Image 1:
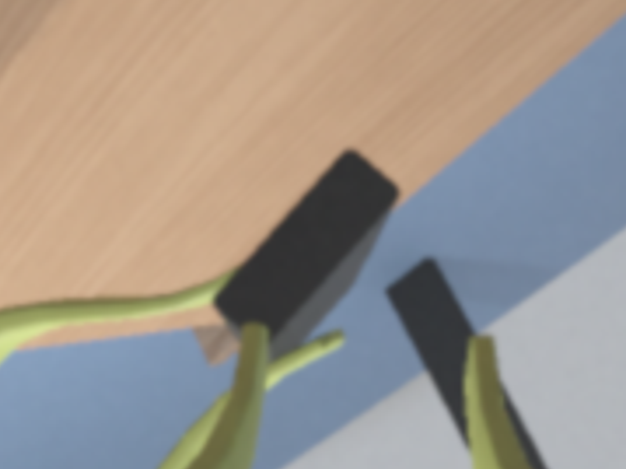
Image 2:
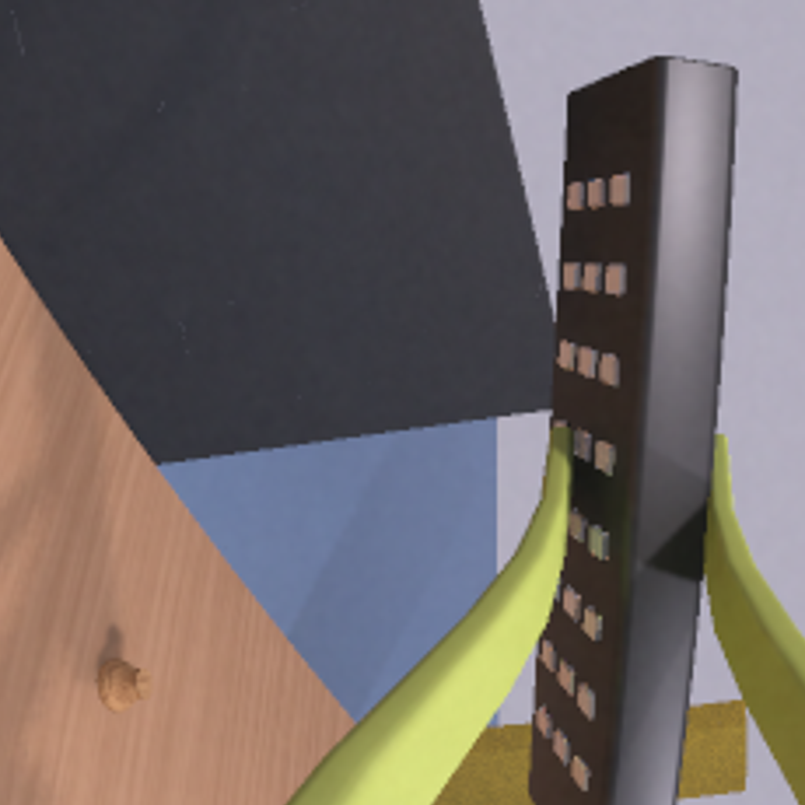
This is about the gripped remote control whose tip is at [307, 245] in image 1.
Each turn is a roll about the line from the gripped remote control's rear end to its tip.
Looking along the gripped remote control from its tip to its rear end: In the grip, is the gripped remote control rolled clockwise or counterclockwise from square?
Counterclockwise
